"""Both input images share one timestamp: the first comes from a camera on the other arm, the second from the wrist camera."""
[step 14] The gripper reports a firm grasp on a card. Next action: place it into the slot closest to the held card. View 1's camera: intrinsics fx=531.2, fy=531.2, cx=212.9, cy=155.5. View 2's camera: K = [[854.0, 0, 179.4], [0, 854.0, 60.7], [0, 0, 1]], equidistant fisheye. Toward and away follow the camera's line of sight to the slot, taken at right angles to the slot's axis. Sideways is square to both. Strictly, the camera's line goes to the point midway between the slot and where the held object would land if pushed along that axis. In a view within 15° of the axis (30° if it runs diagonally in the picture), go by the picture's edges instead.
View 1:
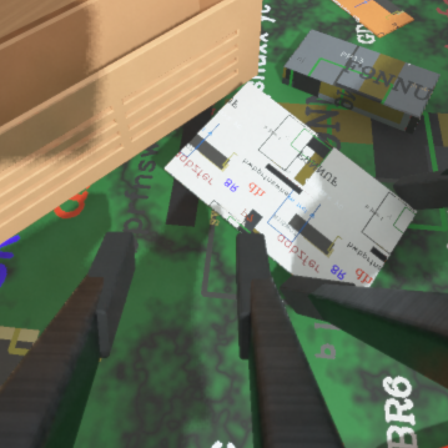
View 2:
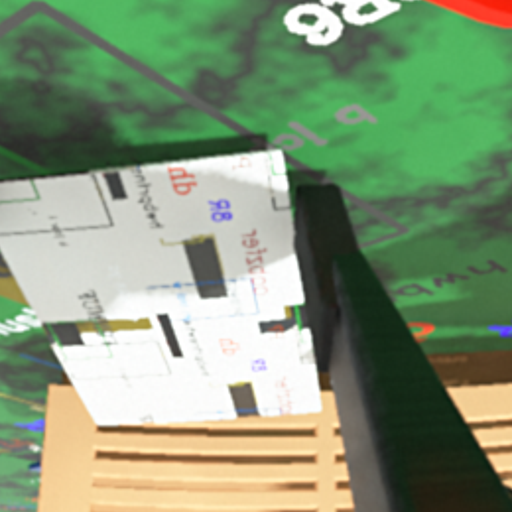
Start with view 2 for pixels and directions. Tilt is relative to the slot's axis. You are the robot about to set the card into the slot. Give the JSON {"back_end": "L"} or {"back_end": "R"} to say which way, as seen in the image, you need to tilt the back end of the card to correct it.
{"back_end": "R"}

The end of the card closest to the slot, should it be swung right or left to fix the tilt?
It should be swung left.

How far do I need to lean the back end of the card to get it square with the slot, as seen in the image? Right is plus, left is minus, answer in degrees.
11°

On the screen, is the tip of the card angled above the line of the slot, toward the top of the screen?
No
